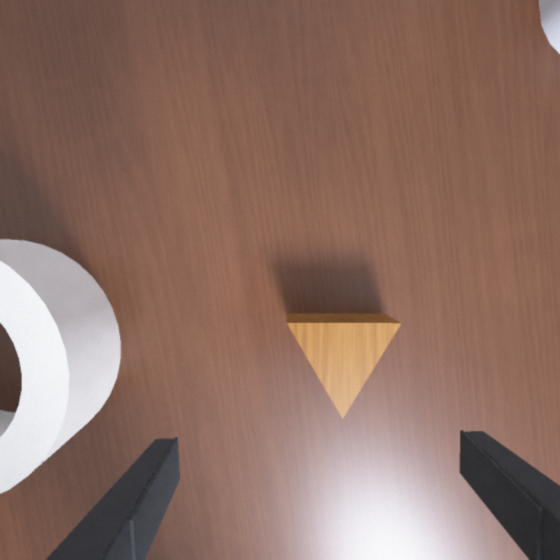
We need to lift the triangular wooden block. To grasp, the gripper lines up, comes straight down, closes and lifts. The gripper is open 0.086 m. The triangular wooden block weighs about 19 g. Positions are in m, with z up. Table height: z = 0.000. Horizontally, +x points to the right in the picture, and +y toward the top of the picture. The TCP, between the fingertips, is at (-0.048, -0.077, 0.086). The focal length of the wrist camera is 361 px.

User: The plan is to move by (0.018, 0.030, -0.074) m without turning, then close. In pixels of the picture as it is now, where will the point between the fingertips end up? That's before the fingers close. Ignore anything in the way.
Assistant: (339, 314)

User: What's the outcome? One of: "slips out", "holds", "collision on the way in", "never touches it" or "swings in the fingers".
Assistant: holds
